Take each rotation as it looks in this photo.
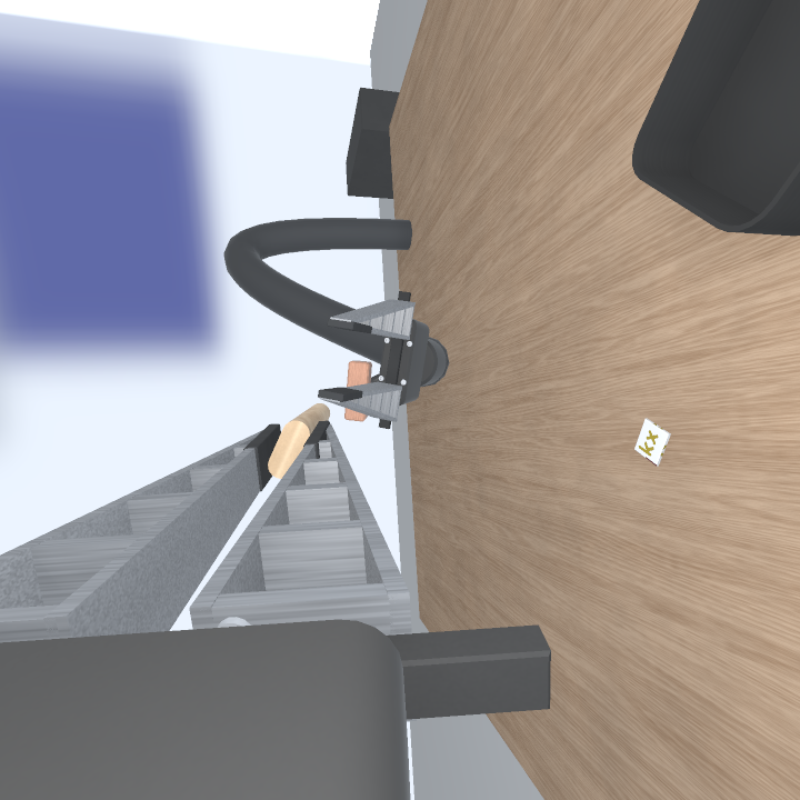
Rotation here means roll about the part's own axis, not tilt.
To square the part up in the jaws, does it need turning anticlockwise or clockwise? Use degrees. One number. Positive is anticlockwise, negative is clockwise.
28.4
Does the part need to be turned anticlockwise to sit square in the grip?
Yes
